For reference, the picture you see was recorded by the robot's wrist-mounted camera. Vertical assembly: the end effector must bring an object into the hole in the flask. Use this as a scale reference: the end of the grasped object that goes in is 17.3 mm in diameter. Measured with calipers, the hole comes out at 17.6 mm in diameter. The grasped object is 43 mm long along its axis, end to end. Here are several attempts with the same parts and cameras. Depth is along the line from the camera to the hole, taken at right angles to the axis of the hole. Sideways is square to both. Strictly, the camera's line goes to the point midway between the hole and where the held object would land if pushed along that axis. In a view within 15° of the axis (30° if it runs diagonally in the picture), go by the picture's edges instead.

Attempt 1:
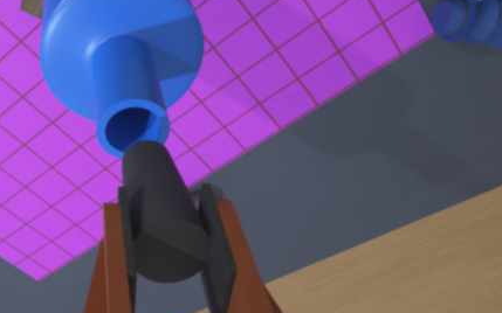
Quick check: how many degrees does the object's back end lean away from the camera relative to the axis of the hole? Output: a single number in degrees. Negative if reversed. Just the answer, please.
-10
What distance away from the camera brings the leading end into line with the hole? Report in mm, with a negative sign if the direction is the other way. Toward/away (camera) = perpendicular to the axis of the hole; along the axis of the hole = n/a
-3.5
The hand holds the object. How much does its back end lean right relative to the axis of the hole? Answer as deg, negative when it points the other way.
2
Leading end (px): [146, 161]
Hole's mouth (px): [133, 130]

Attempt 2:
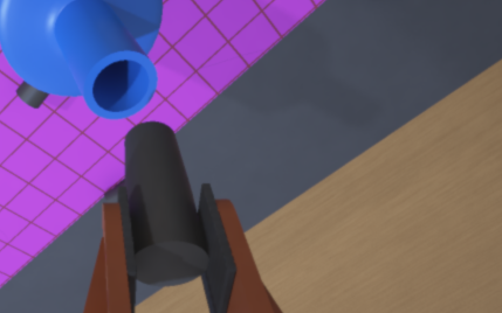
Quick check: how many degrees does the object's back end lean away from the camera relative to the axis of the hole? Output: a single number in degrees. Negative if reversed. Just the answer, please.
0
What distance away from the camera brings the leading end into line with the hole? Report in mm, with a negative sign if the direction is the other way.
-10.4
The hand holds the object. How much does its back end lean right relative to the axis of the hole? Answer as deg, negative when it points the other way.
-15
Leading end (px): [149, 140]
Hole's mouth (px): [120, 86]

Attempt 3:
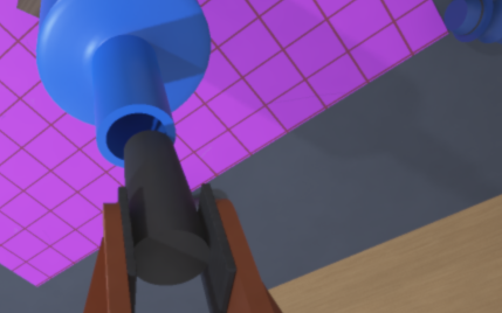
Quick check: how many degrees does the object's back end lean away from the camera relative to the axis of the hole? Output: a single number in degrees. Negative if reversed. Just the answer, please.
-2
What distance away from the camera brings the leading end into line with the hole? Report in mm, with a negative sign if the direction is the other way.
-5.2
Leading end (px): [148, 151]
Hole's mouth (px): [136, 138]

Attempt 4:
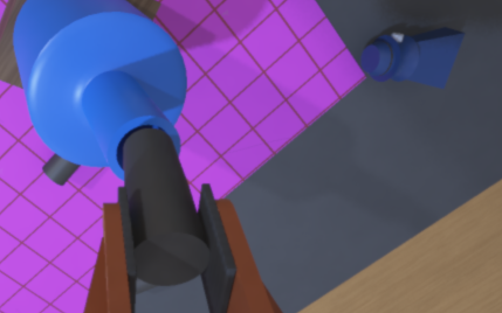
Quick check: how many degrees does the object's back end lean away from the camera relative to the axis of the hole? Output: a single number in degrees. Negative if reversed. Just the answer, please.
4
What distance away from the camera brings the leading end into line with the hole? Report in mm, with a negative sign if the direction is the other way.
2.8
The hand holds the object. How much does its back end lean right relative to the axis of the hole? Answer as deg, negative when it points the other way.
-13
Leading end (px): [148, 148]
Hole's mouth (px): [144, 151]

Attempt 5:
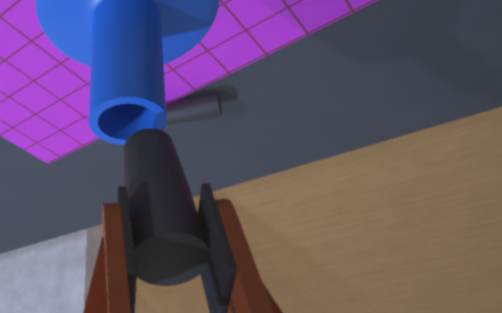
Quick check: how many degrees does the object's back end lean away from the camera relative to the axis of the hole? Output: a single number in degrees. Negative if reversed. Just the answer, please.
-18
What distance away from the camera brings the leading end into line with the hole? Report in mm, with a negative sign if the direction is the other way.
-3.6
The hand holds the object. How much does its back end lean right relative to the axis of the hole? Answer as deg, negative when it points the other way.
5
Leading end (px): [148, 148]
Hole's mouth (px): [127, 122]

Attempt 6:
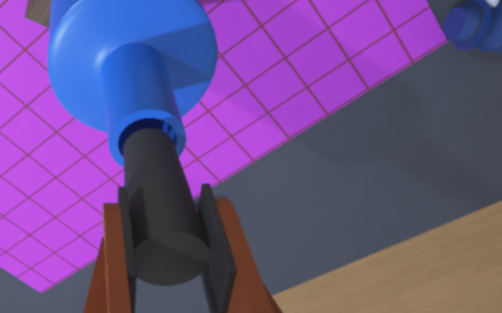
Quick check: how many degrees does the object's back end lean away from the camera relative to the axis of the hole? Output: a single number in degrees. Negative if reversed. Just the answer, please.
0
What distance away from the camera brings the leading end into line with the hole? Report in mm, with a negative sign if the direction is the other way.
0.0
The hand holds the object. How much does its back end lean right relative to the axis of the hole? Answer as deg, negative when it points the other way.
0
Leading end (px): [148, 148]
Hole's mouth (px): [147, 142]

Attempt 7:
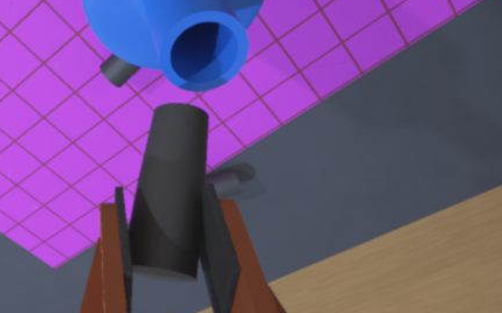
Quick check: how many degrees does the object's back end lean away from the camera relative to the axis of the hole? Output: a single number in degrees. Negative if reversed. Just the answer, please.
26
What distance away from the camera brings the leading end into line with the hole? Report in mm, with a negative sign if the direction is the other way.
-11.1
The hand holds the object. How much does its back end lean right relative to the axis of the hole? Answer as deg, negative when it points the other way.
-23
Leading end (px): [181, 115]
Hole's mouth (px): [203, 53]

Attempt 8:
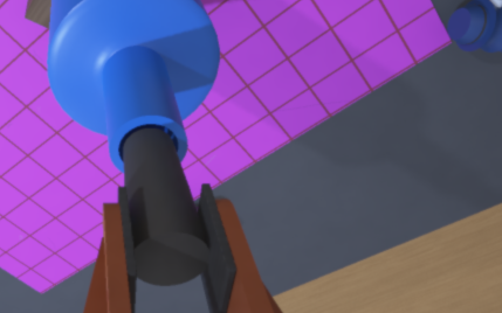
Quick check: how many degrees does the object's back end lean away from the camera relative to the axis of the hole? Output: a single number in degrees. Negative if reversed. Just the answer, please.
0
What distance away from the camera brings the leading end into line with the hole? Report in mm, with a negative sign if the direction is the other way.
0.0
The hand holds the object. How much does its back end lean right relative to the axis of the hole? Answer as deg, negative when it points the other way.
0
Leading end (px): [148, 148]
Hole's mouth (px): [148, 148]
